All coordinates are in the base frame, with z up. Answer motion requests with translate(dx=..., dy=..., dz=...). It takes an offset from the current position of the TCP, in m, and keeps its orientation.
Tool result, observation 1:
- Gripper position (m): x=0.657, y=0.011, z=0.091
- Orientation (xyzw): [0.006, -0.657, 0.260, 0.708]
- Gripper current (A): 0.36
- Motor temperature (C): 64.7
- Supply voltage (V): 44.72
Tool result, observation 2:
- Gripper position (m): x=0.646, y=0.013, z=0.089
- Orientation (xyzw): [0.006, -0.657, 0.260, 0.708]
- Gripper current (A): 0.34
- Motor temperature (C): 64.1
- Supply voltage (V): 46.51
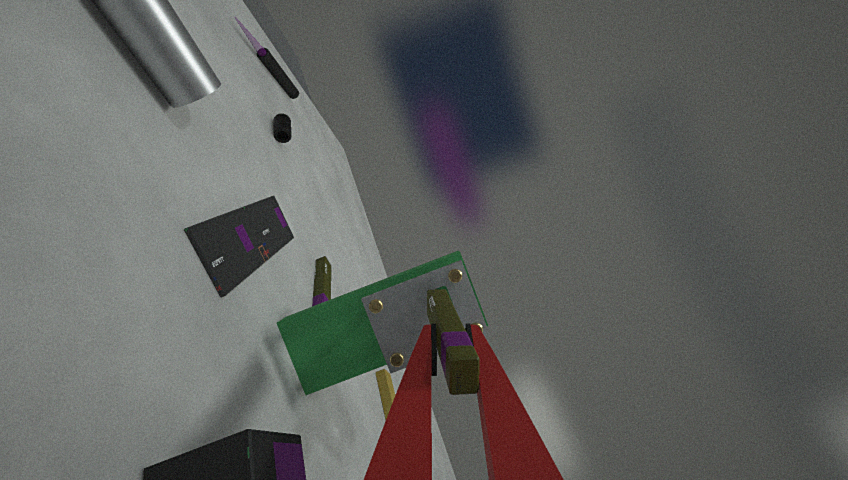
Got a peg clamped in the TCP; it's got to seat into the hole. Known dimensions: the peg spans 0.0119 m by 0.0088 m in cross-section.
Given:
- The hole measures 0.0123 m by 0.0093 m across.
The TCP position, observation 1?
x=0.657, y=0.011, z=0.091

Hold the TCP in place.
translate(dx=0.000, dy=0.000, dz=0.000)

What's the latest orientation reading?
[0.006, -0.657, 0.260, 0.708]
